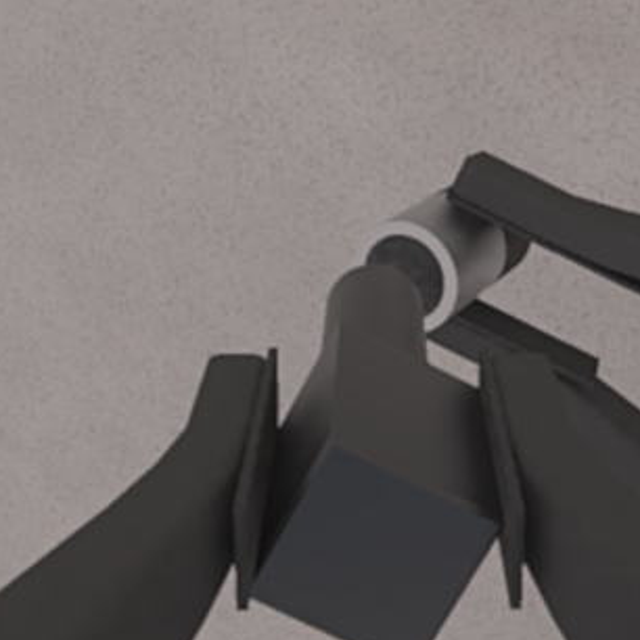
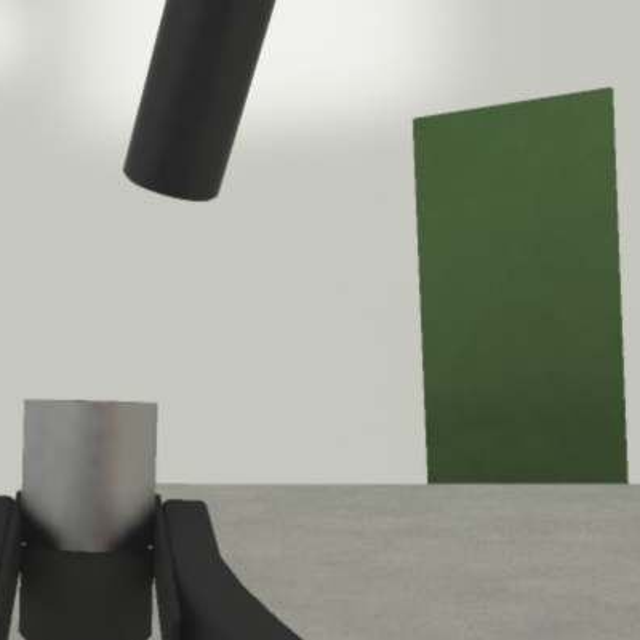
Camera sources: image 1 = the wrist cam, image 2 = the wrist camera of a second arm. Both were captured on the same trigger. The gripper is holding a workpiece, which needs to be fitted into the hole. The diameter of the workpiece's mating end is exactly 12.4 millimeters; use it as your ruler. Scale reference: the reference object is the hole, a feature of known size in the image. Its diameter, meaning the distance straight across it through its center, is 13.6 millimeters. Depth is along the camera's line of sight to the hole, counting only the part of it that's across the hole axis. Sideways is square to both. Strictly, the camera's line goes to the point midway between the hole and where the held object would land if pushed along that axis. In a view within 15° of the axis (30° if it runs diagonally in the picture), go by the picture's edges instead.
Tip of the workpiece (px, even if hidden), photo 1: (374,308)
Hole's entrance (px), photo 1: (403,277)
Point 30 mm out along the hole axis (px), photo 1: (299,344)
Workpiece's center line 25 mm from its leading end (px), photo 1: (373,386)
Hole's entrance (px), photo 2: (90,401)
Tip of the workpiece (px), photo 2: (169,186)
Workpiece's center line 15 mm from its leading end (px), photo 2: (203,63)
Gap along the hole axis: 27.1 mm
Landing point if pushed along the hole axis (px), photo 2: (163,403)
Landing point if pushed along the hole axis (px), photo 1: (461,250)
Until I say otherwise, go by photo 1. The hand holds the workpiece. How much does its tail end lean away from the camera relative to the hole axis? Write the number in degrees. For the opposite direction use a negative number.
-23
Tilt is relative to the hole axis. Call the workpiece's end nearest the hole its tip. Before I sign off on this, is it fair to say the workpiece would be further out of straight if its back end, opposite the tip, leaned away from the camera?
No
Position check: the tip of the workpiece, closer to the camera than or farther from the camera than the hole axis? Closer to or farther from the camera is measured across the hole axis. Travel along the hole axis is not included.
Closer
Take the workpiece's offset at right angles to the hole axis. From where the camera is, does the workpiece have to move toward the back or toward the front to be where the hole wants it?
back
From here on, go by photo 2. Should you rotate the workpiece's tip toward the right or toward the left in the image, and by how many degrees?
Toward the right, 13°
